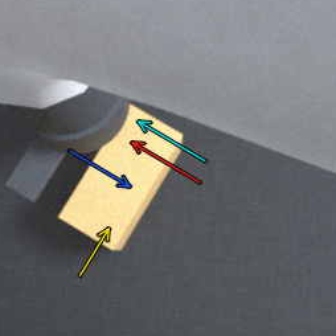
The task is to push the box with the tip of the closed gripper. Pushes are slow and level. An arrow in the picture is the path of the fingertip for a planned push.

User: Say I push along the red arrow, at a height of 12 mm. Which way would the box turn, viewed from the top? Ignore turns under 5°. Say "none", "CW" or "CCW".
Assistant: CCW
